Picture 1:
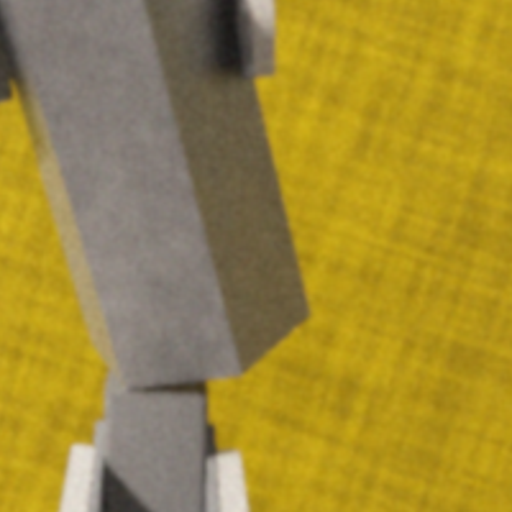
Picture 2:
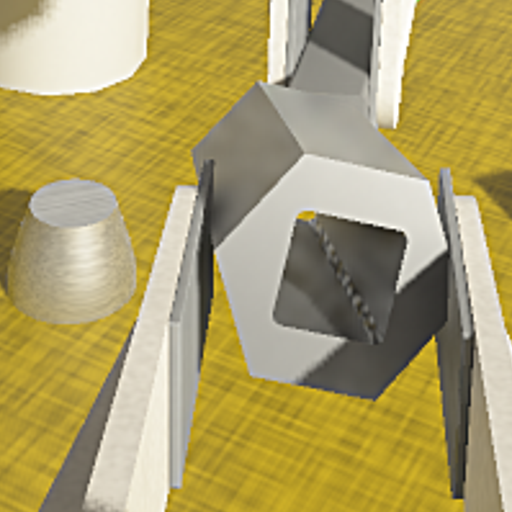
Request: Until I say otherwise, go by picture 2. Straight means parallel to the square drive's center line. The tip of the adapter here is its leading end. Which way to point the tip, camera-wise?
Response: Toward the camera.

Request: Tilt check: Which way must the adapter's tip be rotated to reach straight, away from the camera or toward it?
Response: The tip must be rotated 19° toward the camera.

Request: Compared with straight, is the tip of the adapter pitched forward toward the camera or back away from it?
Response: The tip is pitched back away from the camera.

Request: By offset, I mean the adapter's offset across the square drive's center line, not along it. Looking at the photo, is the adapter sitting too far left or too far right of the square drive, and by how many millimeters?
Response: Too far left, 2.9 mm

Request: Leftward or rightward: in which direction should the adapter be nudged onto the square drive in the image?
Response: Rightward

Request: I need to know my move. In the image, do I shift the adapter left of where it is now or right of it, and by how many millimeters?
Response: Right of it, 2.9 mm

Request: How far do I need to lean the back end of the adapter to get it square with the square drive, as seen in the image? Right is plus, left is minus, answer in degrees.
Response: -11°

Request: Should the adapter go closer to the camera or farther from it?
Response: Closer

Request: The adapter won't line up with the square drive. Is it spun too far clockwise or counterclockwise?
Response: It's spun 12° too far clockwise.

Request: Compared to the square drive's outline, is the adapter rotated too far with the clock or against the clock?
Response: with
